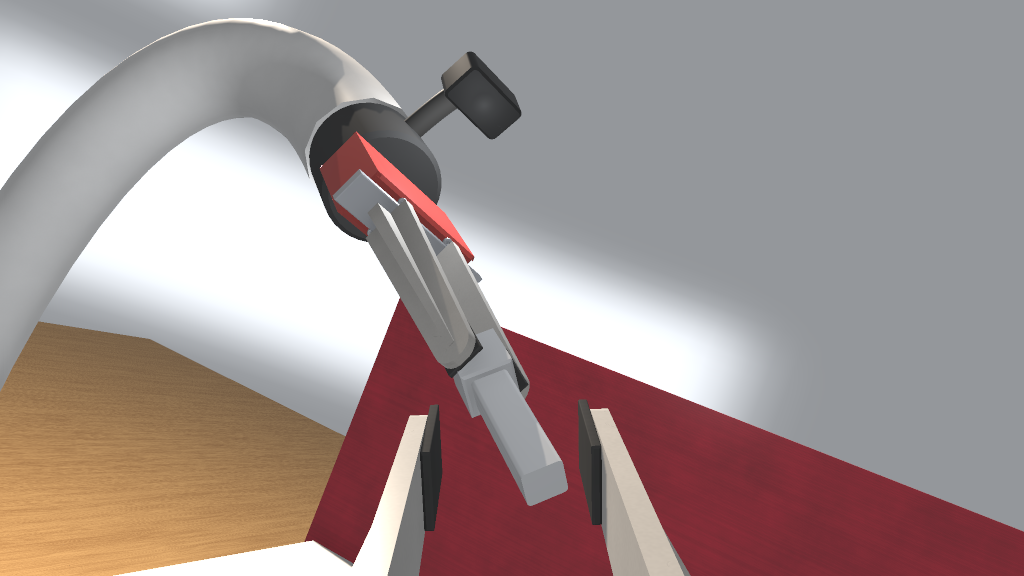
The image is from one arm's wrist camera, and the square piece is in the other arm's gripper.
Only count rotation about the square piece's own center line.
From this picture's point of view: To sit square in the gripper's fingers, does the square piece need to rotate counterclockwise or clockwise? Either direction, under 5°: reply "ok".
counterclockwise
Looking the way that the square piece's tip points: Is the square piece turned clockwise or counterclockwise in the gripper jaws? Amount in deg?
29° counterclockwise
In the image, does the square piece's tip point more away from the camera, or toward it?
toward
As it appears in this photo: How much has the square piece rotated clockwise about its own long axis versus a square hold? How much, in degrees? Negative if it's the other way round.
29
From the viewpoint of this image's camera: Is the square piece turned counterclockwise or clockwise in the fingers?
clockwise
